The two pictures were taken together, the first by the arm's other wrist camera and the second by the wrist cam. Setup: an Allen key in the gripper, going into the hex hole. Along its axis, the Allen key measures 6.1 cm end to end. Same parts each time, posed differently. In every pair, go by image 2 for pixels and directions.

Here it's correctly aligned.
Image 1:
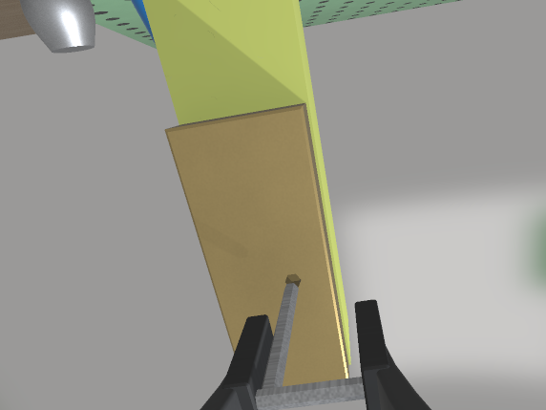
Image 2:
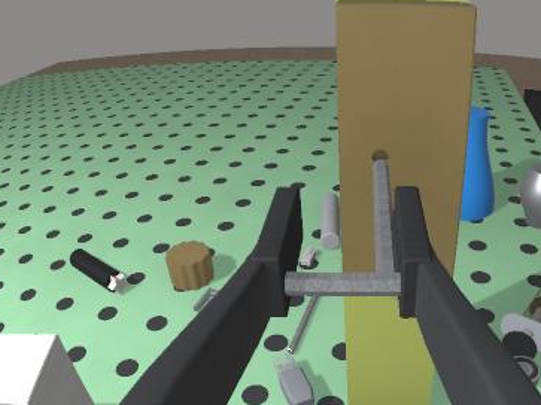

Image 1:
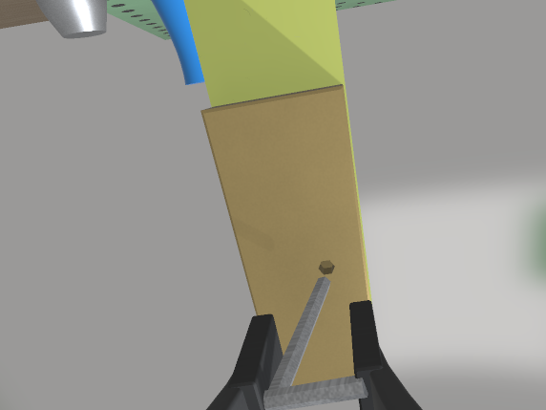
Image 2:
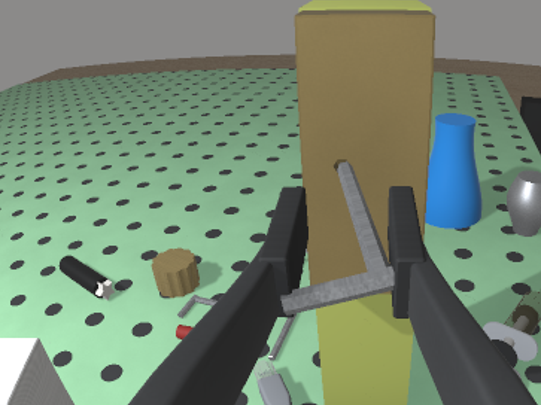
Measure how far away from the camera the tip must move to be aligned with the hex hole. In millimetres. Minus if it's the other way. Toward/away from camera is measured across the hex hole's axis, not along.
2.5
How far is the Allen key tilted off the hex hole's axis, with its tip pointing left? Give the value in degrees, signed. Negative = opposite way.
10
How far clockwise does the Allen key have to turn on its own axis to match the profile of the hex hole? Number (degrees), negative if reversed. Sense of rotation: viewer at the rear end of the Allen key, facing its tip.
10
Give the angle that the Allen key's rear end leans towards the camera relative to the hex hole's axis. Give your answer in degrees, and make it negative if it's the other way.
2

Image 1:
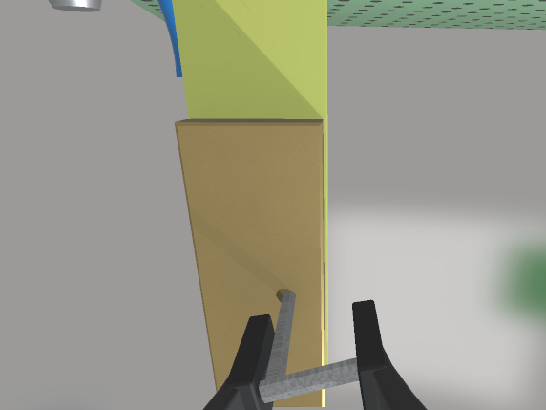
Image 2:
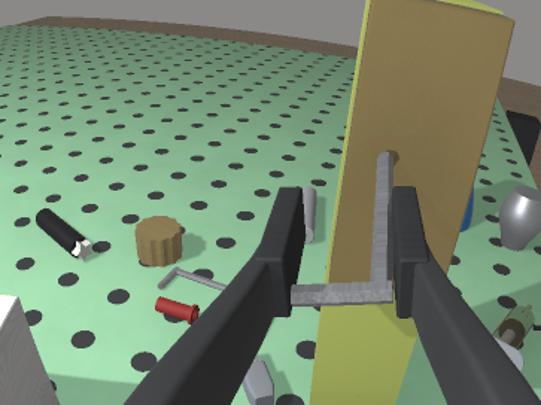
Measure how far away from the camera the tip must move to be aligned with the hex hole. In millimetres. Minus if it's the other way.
0.5
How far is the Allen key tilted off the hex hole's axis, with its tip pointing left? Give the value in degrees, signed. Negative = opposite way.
-3
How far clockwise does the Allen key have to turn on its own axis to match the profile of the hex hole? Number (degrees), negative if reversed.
15
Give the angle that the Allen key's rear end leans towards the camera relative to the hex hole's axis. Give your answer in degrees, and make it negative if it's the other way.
-4

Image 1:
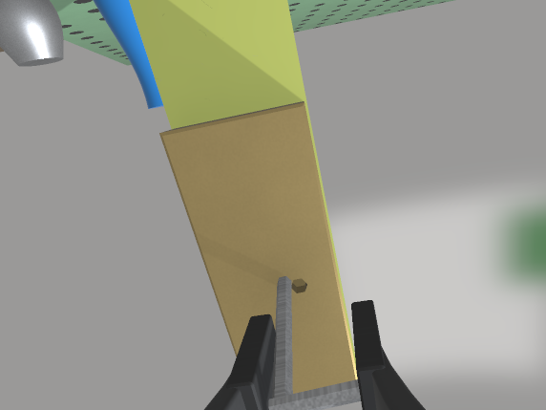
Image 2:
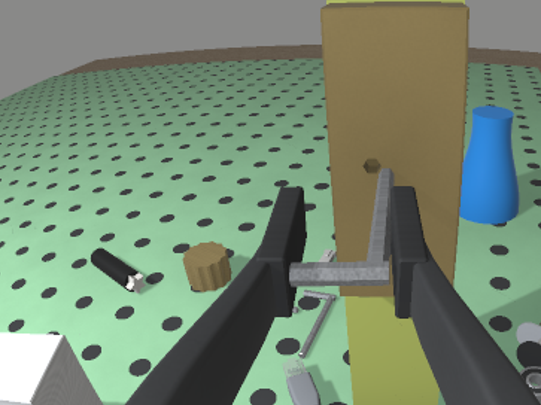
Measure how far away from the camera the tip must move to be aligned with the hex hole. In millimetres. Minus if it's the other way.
-2.0
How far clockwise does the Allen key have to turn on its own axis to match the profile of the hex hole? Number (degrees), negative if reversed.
2
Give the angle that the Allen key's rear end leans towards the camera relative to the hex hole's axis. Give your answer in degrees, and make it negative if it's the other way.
6

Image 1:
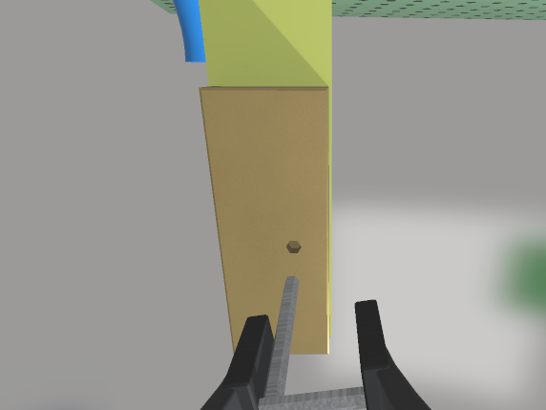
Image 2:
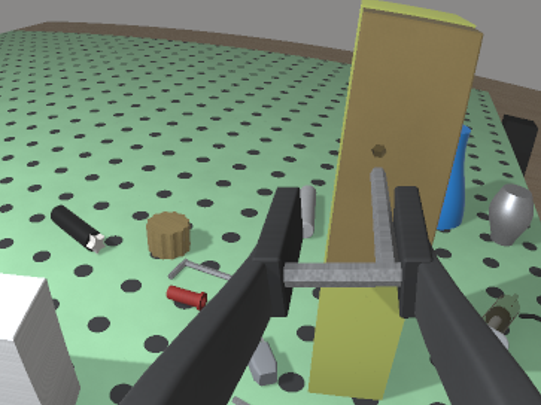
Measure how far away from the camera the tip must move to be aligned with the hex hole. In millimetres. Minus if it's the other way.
3.0
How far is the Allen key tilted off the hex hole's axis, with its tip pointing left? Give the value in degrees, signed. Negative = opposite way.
1
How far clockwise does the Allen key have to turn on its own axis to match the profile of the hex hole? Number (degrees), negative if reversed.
9
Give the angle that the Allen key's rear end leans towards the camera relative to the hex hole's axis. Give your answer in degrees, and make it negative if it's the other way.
4

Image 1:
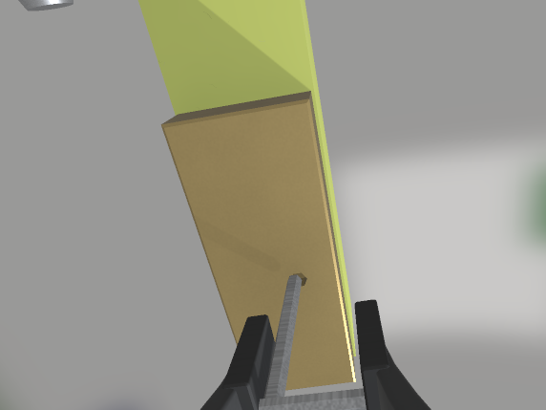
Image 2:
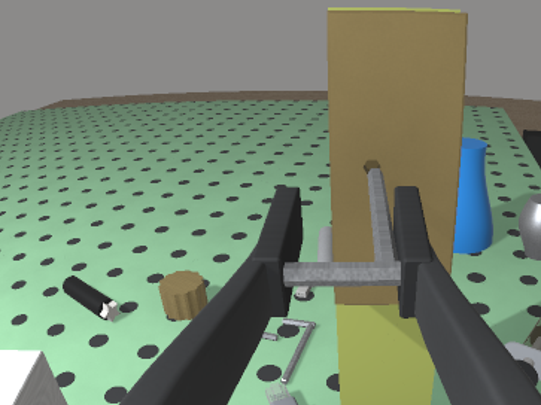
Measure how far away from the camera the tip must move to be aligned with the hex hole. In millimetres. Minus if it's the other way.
-1.4
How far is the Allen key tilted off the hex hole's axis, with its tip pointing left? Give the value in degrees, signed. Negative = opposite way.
2
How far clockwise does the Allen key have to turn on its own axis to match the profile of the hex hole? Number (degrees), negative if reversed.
0
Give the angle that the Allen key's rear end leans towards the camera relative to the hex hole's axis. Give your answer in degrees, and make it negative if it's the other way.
0
